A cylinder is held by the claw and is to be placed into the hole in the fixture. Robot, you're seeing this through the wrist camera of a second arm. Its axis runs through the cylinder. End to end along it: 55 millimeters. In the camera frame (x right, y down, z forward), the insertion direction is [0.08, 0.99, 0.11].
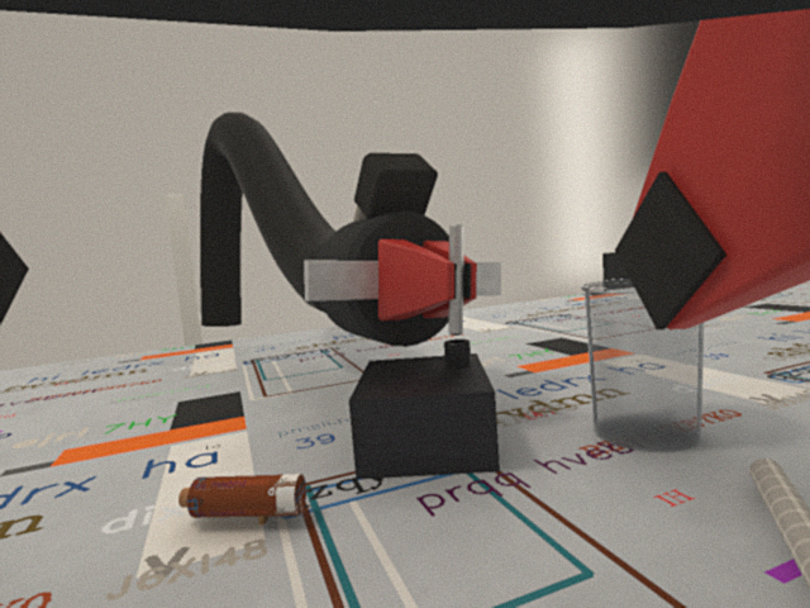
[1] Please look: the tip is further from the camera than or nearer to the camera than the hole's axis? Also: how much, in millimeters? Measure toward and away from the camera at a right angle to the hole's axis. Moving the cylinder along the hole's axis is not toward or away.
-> Can't tell exactly from this view: probably between 4.0 mm nearer and 11.0 mm further. I'd look again from closer, or from another side.

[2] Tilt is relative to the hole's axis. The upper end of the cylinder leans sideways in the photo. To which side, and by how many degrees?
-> Right, 4°

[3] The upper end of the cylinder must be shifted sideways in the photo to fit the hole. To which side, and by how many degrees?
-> Left, 4°

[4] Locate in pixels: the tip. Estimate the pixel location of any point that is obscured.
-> (455, 334)

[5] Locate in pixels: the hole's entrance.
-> (456, 341)

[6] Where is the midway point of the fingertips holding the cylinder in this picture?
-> (463, 281)

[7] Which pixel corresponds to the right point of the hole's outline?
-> (464, 340)

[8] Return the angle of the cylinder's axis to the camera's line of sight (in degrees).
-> 83°

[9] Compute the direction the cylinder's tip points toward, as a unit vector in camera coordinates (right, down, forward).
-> [0.00, 1.00, 0.07]

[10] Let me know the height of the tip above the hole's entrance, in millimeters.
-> 3.5 mm

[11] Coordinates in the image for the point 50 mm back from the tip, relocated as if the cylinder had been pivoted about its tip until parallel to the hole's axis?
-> (449, 235)

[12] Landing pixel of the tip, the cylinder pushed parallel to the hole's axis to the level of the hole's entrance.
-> (456, 341)

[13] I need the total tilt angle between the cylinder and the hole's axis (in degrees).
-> 5°
